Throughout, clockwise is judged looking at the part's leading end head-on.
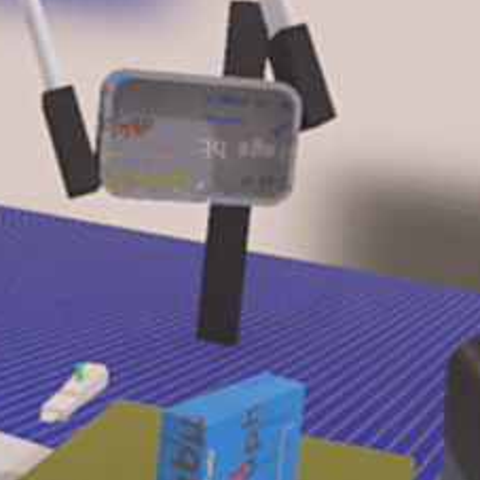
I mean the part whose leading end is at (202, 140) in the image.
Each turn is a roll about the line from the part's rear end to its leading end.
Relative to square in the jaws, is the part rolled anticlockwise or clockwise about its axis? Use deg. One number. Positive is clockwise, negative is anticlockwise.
20

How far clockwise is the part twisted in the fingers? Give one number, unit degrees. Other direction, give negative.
20
